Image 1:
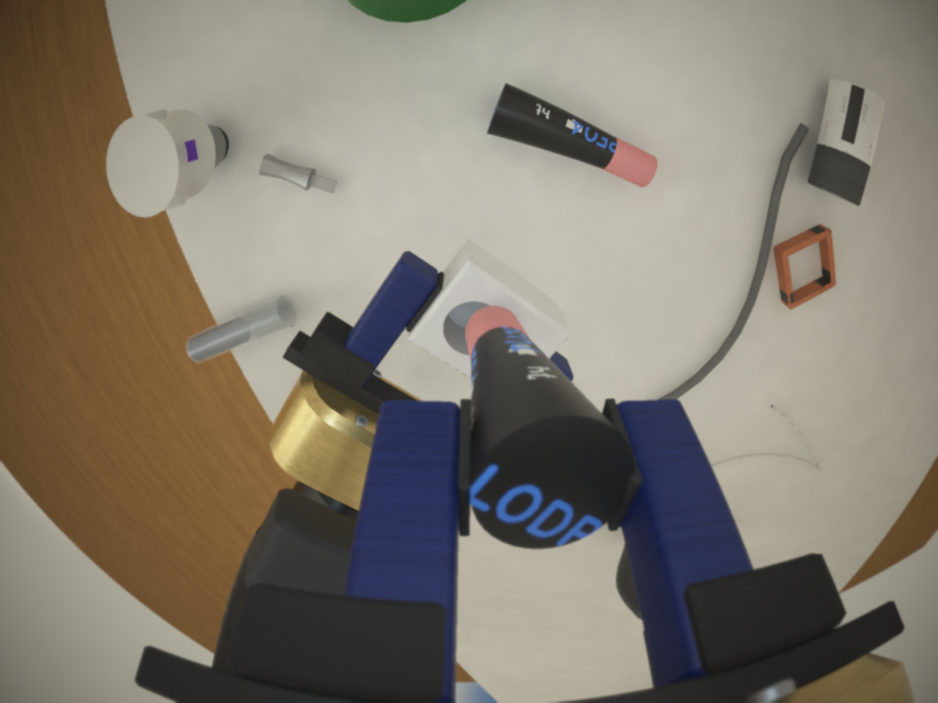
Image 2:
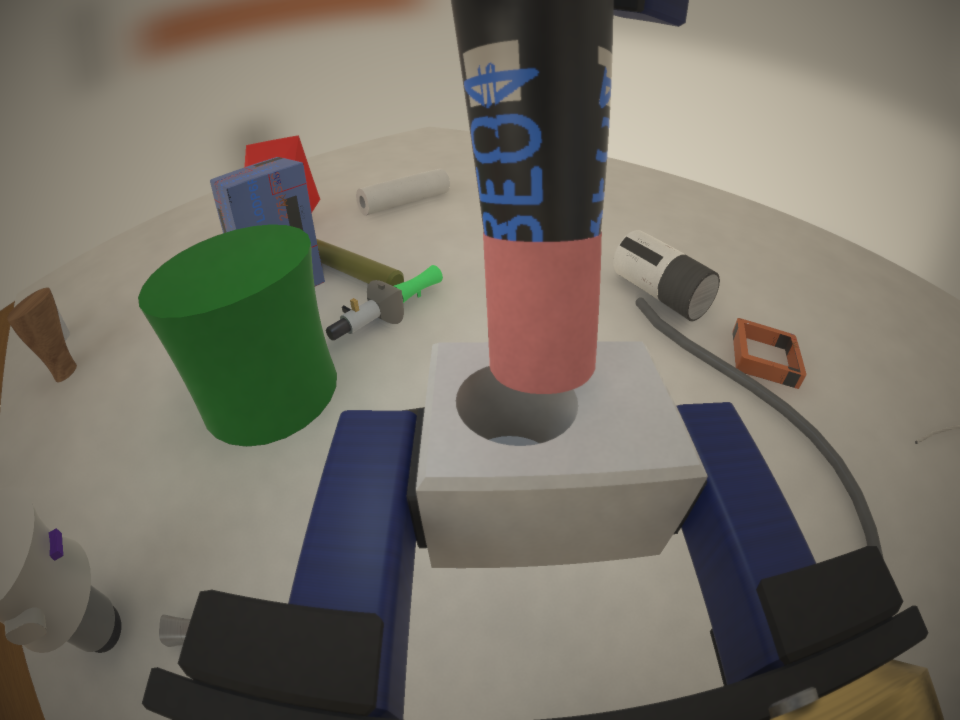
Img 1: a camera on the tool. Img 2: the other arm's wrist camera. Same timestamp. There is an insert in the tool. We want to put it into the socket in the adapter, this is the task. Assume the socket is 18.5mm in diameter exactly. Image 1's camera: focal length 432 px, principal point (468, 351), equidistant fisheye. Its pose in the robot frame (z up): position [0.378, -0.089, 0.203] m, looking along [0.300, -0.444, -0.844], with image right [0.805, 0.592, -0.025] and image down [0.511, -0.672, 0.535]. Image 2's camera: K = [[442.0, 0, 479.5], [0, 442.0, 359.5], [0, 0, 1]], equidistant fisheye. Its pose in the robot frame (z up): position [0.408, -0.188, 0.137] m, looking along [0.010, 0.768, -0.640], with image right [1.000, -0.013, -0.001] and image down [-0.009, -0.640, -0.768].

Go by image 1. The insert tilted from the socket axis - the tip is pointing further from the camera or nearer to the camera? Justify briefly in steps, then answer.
Tip at (492, 331)
50 mm back along its center line: (525, 412)
If it were straight, that would be at (503, 450)
The difference has a component of 34.2 px nearer to the camera
At about 3.88 px/mm, that's 34.2 / 3.88 = 8.8 mm
Its rear end leans asin(8.8 / 50) = 10° that way, so its tip points further from the camera
Answer: further
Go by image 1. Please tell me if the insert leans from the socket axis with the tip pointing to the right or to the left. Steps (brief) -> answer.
Tip at (492, 331)
50 mm back along its center line: (525, 412)
If it were straight, that would be at (503, 450)
The difference has a component of 22.0 px to the right
At about 5.19 px/mm, that's 22.0 / 5.19 = 4.2 mm
Its rear end leans asin(4.2 / 50) = 5° that way, so its tip points to the left
Answer: left
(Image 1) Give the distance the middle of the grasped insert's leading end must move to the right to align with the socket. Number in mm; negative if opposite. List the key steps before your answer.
Tip at (492, 331), socket at (473, 329)
Gap along the axis ≈ 2.9 mm
Pushed straight in, it lands at (492, 327)
Its miss has a component of 18.8 px to the right
Scale that way ≈ 3.34 px/mm
Offset = 18.8 / 3.34 = 5.6 mm
Answer: -5.6
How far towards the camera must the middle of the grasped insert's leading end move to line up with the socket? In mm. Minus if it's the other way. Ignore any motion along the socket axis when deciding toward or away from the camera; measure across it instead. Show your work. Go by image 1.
Image 1: tip at (492, 331), socket at (473, 329)
Image 2: tip at (542, 368), socket at (517, 399)
Let g be the gap along the axis, d the offset away from image 1's camera, and s the offset to the right in image 1
s ≈ 5.6 mm
In image 1 it looks 0.8 mm out along the axis: 0.46 g + 0.89 d - 0.04 s = 0.8
In image 2 it looks 5.1 mm out along the axis: 0.74 g - 0.46 d + 0.5 s = 5.1
Solving: g = 2.9 mm, d = -0.3 mm
Answer: -0.3
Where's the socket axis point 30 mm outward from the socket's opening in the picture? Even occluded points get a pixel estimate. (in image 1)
(474, 387)
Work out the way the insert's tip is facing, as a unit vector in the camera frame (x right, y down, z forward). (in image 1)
[-0.07, -0.34, 0.94]
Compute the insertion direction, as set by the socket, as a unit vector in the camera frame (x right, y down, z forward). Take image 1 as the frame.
[0.00, -0.51, 0.86]
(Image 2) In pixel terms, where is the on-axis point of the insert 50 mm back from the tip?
(533, 22)
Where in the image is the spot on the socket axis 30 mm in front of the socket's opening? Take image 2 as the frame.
(528, 202)
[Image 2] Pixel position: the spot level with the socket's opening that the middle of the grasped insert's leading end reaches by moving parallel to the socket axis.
(541, 382)
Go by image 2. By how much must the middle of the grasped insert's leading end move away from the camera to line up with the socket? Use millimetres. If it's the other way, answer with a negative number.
-4.5
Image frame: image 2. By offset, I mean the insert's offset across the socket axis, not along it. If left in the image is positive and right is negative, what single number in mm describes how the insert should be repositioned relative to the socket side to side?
+3.4 mm
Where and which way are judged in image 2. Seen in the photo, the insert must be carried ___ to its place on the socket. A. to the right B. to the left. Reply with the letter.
B
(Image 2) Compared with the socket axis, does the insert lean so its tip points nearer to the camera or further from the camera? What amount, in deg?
nearer, 10°
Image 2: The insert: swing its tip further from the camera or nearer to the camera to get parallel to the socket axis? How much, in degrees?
further, 10°
